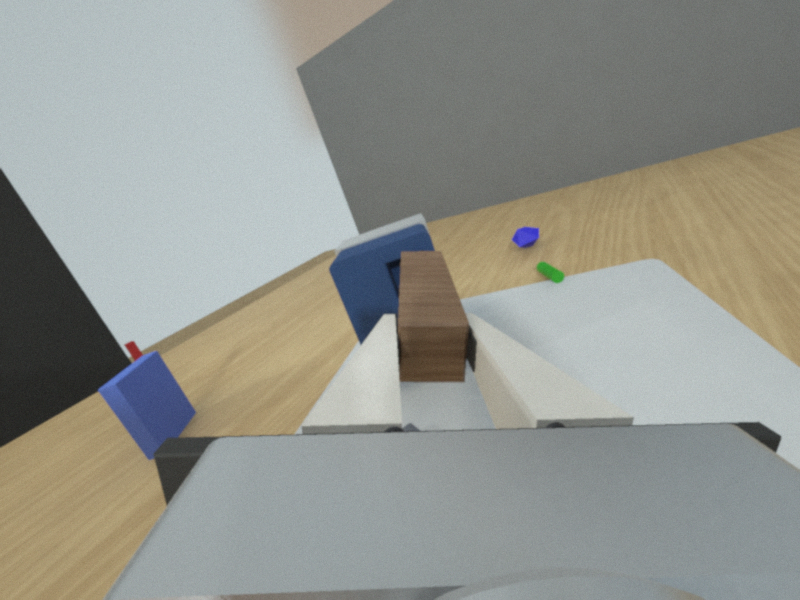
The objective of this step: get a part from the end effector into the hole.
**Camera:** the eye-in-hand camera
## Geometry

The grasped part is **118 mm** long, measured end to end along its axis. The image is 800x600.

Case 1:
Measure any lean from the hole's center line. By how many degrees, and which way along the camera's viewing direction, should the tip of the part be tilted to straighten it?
1.8° away from the camera
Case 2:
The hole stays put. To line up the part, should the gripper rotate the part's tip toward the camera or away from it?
Rotate the tip 1.8° away from the camera.
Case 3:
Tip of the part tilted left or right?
Right
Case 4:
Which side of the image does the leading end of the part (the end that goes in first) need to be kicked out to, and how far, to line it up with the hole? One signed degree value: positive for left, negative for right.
1.8°
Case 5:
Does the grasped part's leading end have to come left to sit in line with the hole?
Yes
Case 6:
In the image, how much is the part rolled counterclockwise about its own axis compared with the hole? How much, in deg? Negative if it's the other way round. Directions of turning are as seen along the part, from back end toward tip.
-18.6
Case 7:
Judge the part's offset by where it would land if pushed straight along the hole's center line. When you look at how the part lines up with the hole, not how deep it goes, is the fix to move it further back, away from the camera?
Yes
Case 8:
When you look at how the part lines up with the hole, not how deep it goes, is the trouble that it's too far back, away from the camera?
No
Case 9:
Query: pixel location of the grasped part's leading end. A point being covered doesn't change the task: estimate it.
[420, 269]
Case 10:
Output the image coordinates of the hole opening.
[410, 275]
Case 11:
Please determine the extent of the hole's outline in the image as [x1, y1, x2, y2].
[385, 251, 434, 298]
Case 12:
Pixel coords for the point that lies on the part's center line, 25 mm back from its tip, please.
[422, 281]
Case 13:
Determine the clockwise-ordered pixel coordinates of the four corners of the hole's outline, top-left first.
[385, 264], [422, 251], [434, 286], [398, 298]
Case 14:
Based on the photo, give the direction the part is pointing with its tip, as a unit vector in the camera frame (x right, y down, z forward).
[0.01, -0.37, 0.93]
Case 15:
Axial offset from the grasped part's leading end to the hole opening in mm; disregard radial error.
Hard to tell from this far: roughly 0 to 19 mm. A closer look would settle it.
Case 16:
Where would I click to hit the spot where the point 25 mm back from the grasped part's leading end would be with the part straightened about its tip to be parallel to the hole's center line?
[423, 279]
